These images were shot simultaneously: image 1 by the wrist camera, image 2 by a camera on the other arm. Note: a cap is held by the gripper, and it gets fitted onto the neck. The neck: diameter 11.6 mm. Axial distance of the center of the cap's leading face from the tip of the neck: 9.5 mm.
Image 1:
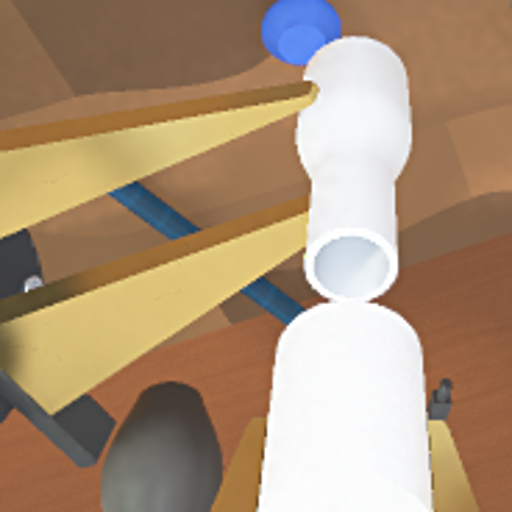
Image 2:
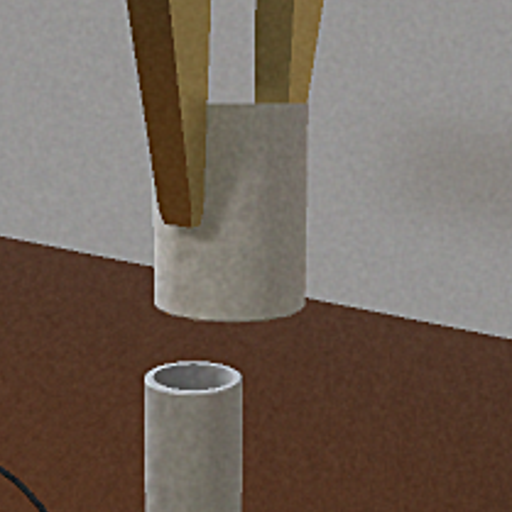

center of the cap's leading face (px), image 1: x=349, y=356
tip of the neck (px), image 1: x=351, y=267
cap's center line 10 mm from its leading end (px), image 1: x=347, y=428
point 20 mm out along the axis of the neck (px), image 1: x=348, y=397
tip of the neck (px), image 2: x=193, y=376
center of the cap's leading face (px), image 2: x=229, y=303
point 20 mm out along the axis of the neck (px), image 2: x=193, y=208
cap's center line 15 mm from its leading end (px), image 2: x=229, y=171
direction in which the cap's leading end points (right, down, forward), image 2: [0.00, 0.99, 0.12]
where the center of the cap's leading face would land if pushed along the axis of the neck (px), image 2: x=229, y=384
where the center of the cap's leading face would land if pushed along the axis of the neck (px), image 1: x=350, y=298

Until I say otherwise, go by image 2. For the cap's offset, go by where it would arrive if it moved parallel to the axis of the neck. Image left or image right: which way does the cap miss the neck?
Image right

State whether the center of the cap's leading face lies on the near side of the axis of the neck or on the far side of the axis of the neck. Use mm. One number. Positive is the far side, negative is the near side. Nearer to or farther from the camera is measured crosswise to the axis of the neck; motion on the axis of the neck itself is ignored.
-2.7

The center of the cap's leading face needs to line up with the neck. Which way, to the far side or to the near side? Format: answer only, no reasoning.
far side
